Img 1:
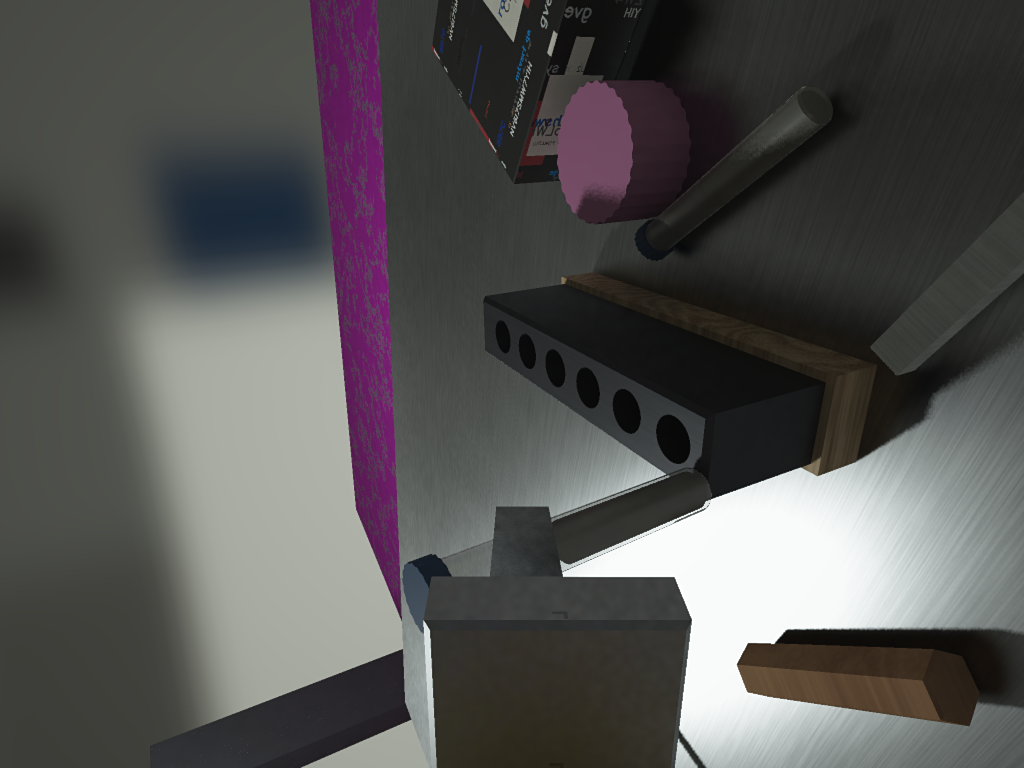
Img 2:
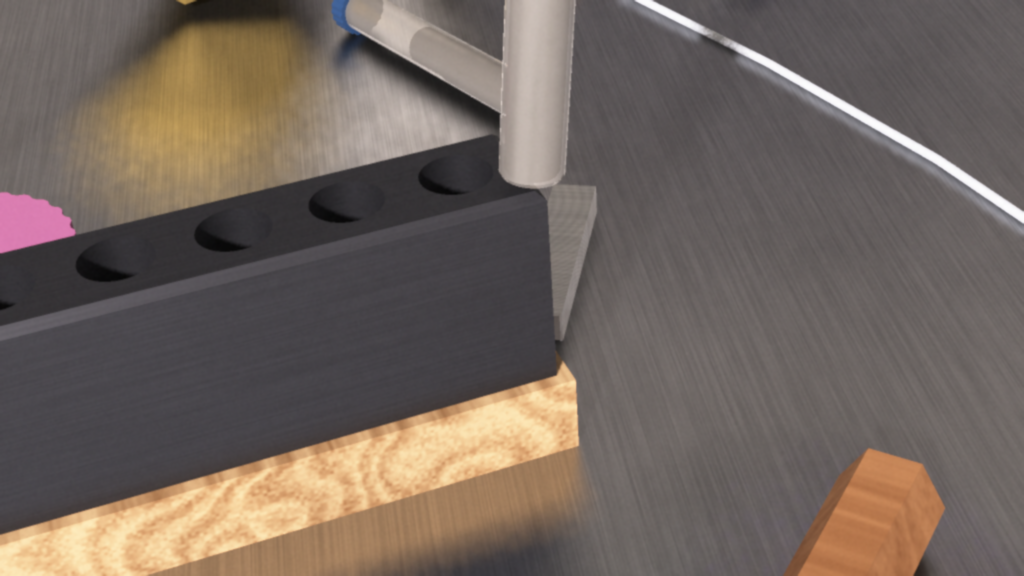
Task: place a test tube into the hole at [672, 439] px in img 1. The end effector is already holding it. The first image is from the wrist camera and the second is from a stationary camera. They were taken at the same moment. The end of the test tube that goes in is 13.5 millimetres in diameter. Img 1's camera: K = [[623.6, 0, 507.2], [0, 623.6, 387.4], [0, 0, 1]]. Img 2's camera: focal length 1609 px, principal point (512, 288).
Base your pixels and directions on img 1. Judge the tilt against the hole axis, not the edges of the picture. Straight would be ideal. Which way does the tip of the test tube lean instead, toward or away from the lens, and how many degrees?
Away from the lens, 7.7°
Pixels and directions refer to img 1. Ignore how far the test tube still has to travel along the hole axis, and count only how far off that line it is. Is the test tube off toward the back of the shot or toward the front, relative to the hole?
Toward the front
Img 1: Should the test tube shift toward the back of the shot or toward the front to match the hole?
Toward the back
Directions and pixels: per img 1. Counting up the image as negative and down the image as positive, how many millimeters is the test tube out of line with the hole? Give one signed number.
+16 mm
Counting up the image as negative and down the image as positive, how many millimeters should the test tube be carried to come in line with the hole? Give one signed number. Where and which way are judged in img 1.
-16 mm
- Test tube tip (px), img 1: (694, 488)
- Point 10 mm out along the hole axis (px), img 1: (646, 447)
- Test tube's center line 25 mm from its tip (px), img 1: (633, 513)
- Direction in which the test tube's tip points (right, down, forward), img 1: [0.83, -0.18, 0.53]
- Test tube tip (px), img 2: (531, 175)
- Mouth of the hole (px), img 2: (455, 174)
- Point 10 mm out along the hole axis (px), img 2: (451, 132)
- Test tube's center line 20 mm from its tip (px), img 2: (536, 83)
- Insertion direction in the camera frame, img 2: [0.06, 0.81, 0.58]
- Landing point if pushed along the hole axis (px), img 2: (532, 183)
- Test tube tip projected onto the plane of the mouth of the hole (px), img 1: (699, 487)
